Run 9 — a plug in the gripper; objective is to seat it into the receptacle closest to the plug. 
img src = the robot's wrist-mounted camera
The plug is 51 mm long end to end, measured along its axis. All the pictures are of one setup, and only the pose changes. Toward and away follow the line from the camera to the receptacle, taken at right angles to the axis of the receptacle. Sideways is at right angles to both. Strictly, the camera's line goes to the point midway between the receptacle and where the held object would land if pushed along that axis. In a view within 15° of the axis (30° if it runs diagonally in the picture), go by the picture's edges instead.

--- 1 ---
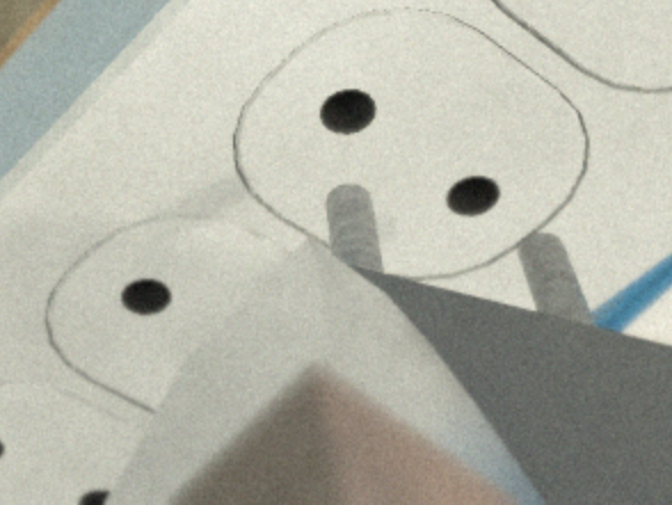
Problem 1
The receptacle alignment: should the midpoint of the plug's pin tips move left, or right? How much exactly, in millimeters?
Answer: 0.7 mm left

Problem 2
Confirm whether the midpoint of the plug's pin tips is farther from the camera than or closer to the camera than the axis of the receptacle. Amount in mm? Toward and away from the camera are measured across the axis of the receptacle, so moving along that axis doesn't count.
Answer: 2.3 mm closer

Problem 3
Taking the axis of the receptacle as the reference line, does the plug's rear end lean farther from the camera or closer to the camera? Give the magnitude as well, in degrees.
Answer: 7° closer

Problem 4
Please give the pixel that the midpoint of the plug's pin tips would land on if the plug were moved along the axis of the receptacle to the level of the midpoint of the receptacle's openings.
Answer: [413, 137]

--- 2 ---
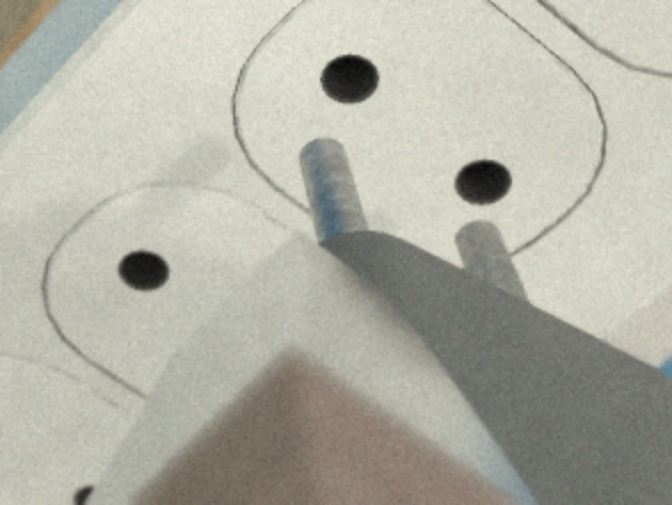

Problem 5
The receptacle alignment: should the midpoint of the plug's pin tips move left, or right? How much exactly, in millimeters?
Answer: 2.9 mm right

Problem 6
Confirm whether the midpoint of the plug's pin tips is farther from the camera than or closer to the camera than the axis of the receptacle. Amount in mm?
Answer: 1.2 mm closer

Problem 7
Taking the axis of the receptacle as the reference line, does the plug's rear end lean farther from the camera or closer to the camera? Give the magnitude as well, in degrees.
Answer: 7° farther

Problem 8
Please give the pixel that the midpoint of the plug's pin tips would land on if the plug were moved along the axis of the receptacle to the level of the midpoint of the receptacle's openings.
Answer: [387, 127]

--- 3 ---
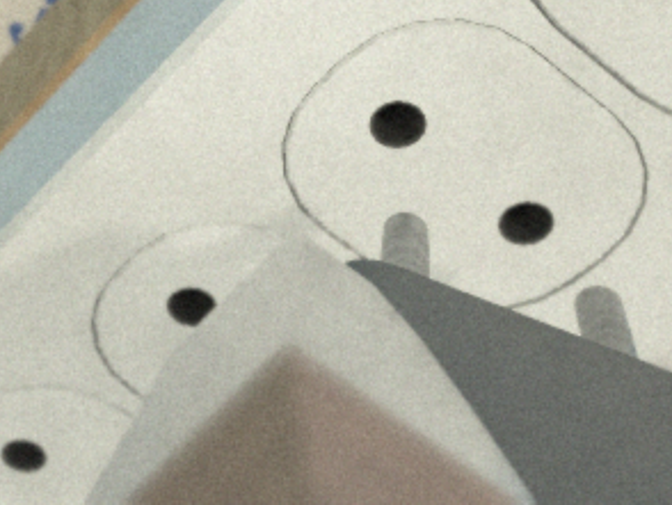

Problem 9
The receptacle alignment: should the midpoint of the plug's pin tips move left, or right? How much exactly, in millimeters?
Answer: 1.0 mm left

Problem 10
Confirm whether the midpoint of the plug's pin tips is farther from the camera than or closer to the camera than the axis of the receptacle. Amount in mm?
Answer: 1.8 mm farther

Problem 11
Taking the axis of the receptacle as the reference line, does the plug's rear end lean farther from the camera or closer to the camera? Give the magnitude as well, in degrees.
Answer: 9° closer

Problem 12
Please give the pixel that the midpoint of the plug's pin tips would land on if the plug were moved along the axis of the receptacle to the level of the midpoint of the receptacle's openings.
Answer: [476, 186]

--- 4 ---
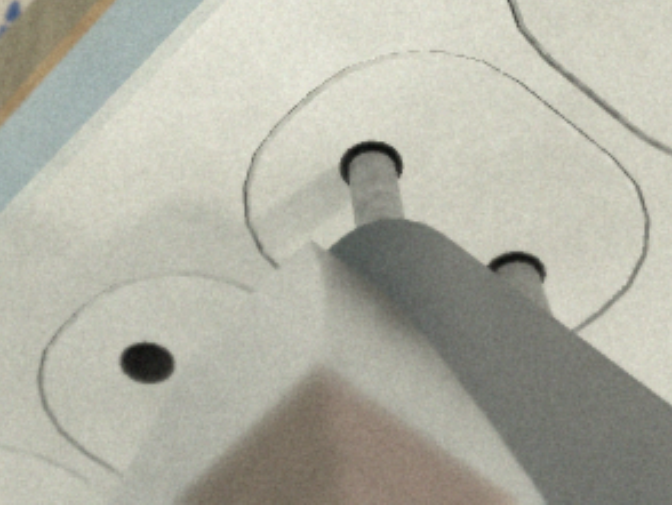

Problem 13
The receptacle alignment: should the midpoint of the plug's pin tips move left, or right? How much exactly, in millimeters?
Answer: 0.0 mm

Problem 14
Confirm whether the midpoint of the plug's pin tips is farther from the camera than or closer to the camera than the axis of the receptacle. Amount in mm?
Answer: 0.0 mm

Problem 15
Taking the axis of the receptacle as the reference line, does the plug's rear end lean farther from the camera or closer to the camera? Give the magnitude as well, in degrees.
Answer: 0°

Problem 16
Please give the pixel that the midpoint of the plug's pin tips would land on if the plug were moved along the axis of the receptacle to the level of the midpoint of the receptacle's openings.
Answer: [444, 222]
